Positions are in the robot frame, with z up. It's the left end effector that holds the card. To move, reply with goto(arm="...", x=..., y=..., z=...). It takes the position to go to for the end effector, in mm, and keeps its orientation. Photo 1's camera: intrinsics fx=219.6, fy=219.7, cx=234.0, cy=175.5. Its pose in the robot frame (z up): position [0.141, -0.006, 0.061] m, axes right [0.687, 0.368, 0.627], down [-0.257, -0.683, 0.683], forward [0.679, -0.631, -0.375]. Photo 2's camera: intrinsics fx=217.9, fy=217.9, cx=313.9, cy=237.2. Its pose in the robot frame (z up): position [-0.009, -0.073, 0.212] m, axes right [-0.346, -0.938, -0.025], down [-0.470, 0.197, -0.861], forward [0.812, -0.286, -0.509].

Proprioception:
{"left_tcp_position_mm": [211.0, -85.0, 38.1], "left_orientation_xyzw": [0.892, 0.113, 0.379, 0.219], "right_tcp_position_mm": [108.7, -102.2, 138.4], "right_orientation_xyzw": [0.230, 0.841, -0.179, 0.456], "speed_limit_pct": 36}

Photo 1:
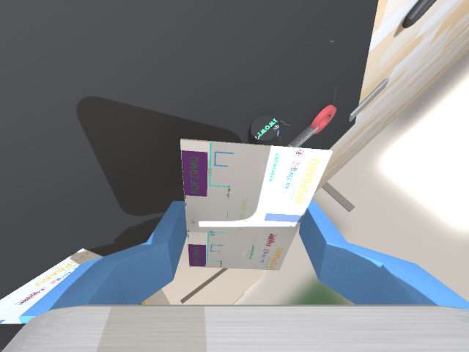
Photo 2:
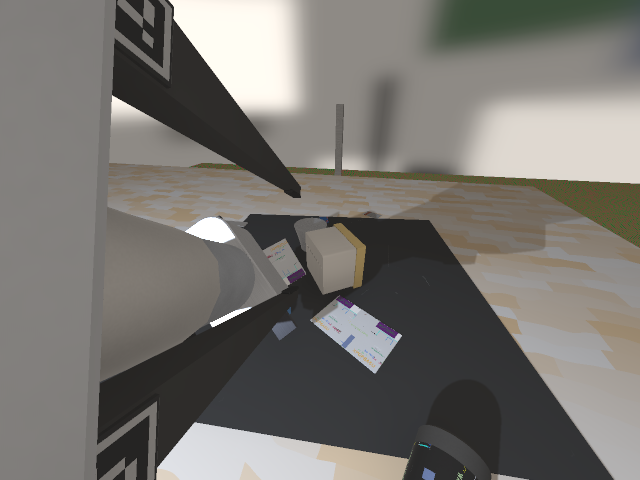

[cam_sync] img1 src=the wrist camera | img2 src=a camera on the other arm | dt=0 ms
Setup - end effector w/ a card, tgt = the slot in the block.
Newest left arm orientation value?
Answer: [0.892, 0.113, 0.379, 0.219]
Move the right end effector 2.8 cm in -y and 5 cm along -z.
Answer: goto(arm="right", x=108.7, y=-130.2, z=88.4)
